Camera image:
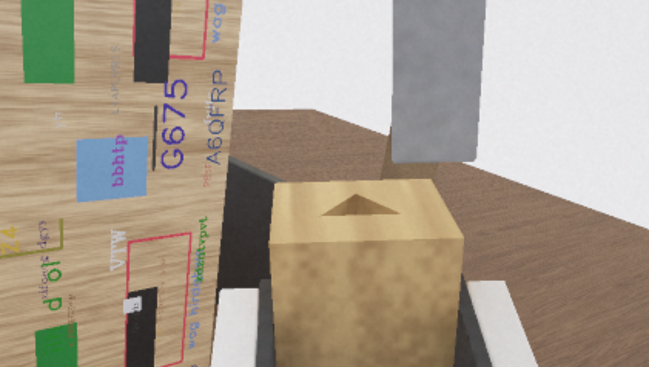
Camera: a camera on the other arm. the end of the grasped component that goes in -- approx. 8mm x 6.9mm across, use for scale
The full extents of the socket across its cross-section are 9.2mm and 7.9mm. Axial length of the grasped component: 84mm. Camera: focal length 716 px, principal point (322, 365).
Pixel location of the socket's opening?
(359, 207)
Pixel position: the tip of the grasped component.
(432, 157)
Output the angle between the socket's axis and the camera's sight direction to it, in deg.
72°
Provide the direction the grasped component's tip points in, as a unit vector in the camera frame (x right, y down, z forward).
[0.04, 0.89, 0.46]
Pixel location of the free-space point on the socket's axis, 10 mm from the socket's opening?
(359, 116)
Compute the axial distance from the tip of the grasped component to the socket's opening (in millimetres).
8 mm
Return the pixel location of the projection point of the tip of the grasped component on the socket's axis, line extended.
(359, 136)
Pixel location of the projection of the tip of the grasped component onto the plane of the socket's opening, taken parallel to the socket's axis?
(427, 235)
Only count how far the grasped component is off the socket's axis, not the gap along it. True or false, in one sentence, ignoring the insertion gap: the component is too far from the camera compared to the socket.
False, it is not too far from the camera.
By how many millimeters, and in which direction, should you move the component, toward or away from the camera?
9 mm away from the camera
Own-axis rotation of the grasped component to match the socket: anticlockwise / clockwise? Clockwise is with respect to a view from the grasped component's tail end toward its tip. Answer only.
anticlockwise
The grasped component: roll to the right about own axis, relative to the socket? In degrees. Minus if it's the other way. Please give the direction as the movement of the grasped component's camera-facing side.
-6
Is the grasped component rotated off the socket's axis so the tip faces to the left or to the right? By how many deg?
right, 1°
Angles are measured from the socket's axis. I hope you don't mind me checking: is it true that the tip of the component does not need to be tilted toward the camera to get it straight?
Yes
